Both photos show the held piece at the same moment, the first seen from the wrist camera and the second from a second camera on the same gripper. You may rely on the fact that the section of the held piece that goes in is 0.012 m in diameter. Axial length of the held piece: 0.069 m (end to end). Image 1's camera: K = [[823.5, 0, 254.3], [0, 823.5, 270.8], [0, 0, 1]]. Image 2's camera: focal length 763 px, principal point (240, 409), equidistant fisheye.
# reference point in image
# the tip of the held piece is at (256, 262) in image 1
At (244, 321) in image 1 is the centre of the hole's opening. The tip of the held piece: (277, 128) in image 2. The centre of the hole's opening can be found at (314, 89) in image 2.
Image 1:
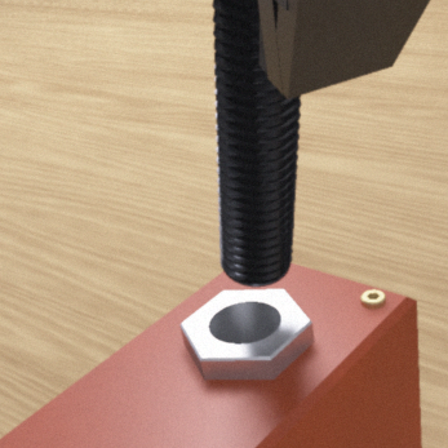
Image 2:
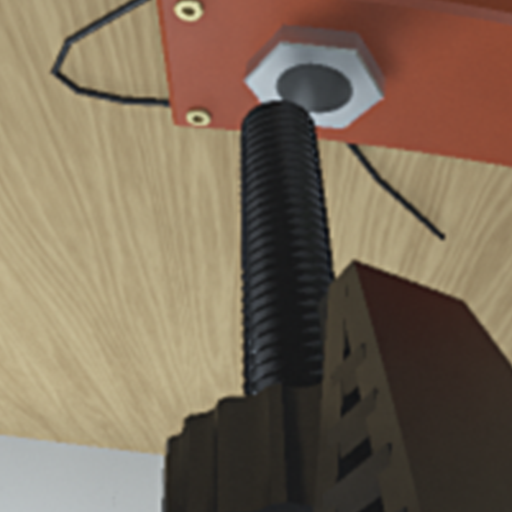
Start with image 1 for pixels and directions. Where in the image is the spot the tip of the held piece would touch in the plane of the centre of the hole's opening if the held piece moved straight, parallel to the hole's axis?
(262, 306)

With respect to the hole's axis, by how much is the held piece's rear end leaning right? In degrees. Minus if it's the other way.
+6

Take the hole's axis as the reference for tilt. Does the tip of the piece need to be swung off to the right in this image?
Yes.

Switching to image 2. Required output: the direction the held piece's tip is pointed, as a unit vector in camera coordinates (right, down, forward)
[-0.01, -0.84, 0.54]

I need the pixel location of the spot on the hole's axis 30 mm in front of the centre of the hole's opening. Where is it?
(297, 250)

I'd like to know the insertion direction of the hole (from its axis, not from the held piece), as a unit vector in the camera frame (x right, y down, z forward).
[0.12, -0.95, 0.28]

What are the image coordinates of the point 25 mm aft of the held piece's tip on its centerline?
(285, 241)

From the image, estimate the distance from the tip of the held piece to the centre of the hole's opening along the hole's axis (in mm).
8.9

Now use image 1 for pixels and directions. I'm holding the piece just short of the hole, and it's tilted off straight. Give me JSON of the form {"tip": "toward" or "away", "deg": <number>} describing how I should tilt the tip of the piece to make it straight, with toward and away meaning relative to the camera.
{"tip": "toward", "deg": 17}

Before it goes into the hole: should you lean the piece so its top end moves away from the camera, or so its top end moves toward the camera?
away

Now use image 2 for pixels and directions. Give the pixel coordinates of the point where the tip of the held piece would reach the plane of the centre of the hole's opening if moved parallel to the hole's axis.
(283, 86)

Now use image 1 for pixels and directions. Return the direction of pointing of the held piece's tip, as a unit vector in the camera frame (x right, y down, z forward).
[-0.01, 0.68, 0.74]

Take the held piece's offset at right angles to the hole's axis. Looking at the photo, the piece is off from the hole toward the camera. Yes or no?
No

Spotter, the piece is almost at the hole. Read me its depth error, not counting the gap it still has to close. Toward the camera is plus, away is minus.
-3.6 mm
